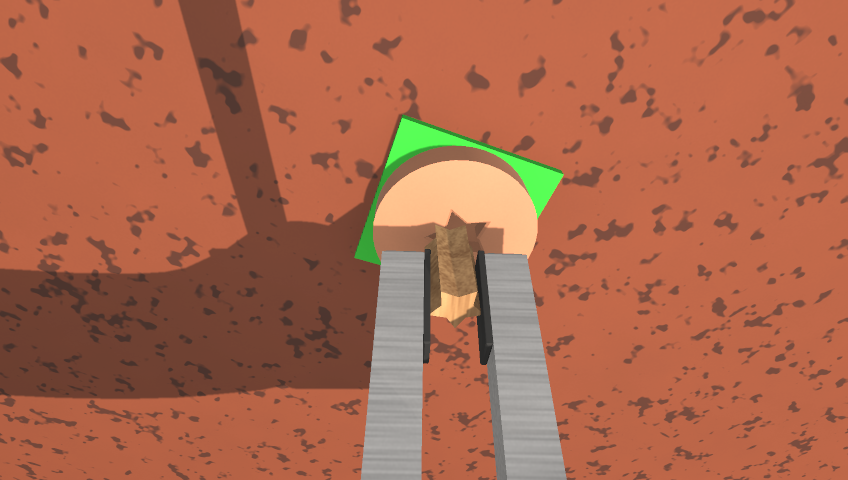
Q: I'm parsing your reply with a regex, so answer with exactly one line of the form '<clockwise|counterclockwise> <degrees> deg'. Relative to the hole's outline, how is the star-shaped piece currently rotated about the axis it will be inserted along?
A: counterclockwise 18 deg

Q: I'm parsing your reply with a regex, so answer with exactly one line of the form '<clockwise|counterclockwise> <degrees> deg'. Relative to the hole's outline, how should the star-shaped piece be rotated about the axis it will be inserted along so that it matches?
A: clockwise 18 deg

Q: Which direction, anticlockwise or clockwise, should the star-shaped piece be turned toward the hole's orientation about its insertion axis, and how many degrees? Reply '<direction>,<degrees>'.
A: clockwise,18

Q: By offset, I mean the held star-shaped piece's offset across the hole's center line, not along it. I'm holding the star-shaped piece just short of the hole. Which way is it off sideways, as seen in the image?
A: Left.

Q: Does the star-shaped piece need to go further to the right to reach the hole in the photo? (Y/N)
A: Y

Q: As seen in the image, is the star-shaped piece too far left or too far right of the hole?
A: Too far left

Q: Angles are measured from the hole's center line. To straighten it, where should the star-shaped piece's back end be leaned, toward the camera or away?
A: It should be leaned toward the camera.

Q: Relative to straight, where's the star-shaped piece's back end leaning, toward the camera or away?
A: It's leaning away from the camera.

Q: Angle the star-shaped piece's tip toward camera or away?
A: away
